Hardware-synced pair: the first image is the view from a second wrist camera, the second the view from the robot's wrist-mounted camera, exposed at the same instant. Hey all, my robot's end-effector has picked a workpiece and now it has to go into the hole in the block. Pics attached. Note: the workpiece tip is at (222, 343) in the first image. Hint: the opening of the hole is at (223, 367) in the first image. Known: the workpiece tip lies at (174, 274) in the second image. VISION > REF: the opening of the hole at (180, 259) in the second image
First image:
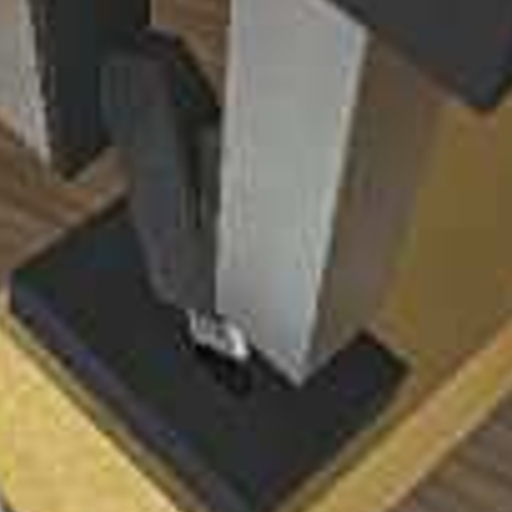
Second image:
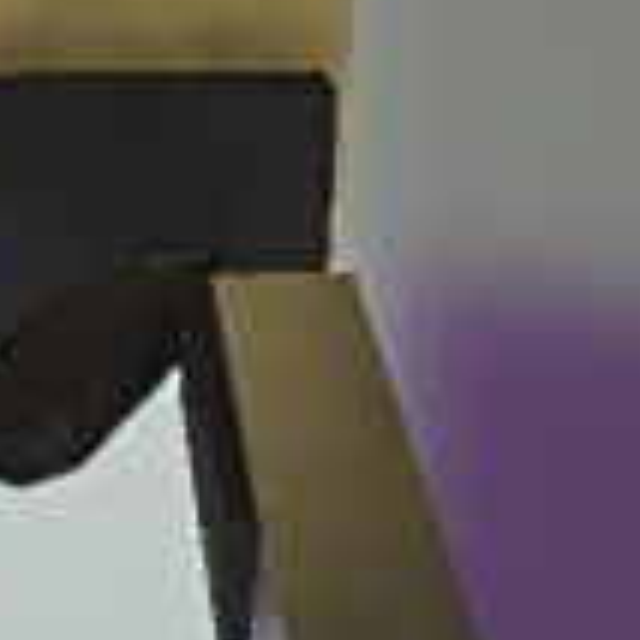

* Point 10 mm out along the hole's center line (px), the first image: (236, 320)
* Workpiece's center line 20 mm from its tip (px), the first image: (184, 200)
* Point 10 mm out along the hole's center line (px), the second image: (190, 299)
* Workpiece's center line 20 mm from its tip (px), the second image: (87, 355)
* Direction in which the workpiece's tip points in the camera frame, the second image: [0.51, -0.29, 0.81]
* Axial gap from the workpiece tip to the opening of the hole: 3.9 mm
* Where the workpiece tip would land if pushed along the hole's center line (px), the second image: (171, 259)
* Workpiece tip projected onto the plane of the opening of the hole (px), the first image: (217, 361)
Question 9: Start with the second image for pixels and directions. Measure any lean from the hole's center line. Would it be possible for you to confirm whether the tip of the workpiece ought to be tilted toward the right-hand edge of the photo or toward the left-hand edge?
It ought to be tilted toward the left-hand edge.
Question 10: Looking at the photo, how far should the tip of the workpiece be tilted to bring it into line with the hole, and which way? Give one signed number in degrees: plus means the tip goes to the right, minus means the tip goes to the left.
-27°
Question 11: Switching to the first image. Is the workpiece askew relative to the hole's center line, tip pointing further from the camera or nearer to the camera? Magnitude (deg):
14° nearer
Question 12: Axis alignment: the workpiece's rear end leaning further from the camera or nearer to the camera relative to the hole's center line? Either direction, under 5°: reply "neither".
Further
